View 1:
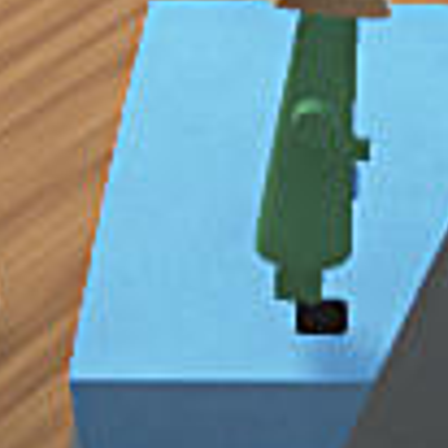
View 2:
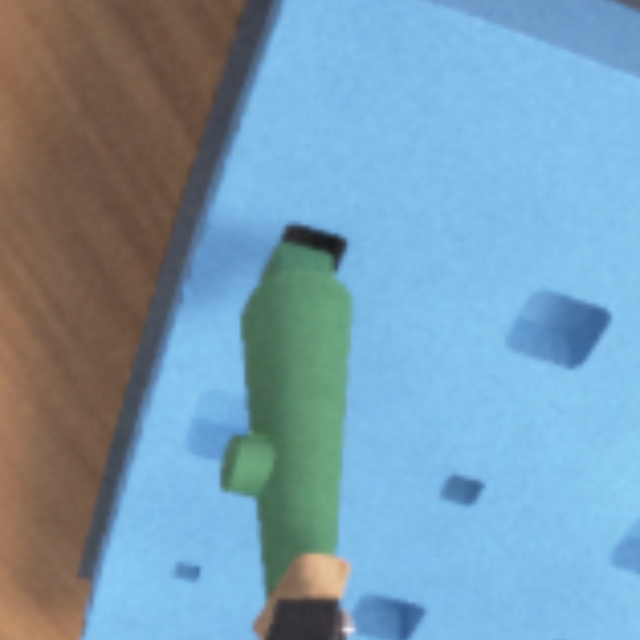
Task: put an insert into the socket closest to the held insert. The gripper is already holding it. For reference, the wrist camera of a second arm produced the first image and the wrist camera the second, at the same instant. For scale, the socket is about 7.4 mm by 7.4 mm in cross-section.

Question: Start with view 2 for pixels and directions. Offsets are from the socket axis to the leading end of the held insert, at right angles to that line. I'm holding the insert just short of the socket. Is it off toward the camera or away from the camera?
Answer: It's off toward the camera.
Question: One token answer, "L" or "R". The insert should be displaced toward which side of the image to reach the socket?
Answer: R
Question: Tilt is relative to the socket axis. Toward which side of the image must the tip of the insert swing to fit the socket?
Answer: Right
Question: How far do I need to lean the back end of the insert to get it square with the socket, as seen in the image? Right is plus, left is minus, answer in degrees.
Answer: -6°
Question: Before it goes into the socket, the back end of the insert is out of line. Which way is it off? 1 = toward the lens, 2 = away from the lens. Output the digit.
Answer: 2
